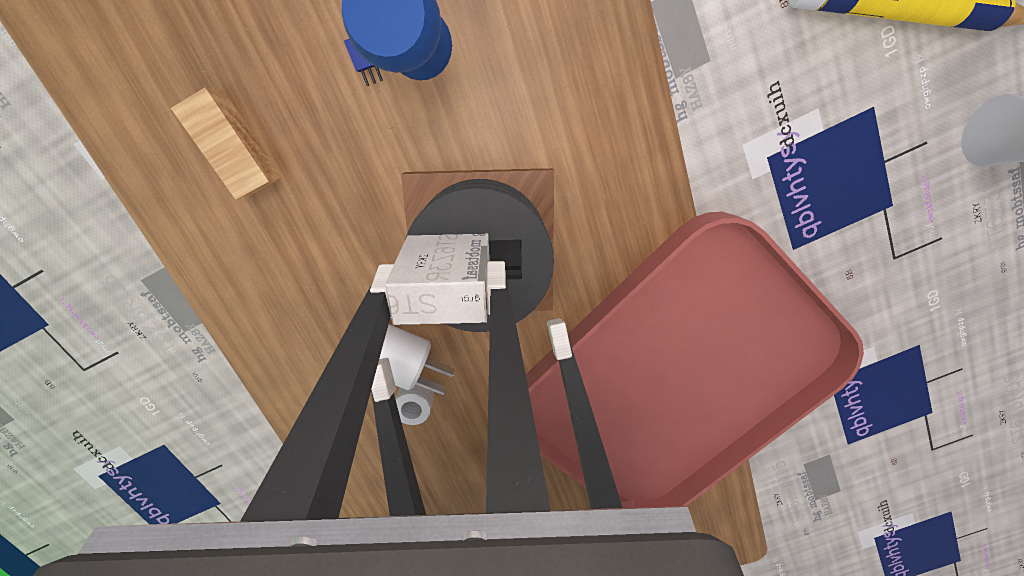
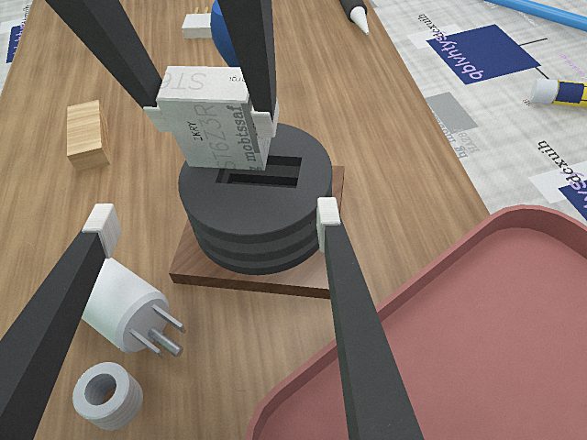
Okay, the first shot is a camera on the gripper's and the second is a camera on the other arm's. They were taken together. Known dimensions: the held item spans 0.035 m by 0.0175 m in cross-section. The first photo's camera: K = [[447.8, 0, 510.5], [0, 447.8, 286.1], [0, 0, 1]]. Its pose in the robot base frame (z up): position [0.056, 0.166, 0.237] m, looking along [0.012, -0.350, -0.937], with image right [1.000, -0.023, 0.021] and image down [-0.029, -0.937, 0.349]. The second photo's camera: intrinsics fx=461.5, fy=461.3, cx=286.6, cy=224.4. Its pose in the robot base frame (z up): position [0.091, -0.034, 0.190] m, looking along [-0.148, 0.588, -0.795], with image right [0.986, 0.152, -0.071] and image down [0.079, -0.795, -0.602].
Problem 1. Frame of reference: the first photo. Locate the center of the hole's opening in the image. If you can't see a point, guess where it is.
[482, 260]

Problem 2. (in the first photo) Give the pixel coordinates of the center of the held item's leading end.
[449, 252]

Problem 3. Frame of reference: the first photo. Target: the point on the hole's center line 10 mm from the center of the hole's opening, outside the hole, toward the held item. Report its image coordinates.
[481, 267]

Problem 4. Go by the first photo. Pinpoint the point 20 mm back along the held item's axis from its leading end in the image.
[444, 273]

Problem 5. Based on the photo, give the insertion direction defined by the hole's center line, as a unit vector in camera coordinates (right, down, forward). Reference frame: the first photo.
[-0.02, -0.35, 0.94]

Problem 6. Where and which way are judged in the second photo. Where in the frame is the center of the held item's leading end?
[230, 153]

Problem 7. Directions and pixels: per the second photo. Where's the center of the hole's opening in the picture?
[259, 169]

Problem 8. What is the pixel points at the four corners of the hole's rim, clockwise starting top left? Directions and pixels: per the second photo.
[225, 152], [302, 157], [296, 188], [215, 182]

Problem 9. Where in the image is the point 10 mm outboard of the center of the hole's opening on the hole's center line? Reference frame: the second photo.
[256, 153]

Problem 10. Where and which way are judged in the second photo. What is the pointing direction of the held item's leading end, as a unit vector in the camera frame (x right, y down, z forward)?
[0.11, 0.46, 0.88]

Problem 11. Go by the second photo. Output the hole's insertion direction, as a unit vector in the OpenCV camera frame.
[0.07, 0.60, 0.80]

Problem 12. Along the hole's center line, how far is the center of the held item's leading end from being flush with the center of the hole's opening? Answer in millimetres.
3.8 mm

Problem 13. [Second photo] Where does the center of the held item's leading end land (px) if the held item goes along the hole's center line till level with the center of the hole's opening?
[231, 159]

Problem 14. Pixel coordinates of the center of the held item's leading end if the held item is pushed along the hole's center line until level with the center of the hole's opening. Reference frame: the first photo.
[450, 249]

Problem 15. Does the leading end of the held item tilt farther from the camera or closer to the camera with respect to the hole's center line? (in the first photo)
closer

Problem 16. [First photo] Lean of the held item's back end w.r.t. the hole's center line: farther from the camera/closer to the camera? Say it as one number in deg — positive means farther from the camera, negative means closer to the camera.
9

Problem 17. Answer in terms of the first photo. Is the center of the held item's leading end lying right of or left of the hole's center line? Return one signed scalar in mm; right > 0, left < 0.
-15.0

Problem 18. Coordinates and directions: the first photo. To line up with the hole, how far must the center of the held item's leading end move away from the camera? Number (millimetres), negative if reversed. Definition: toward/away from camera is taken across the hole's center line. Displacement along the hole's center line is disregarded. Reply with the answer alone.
1.3
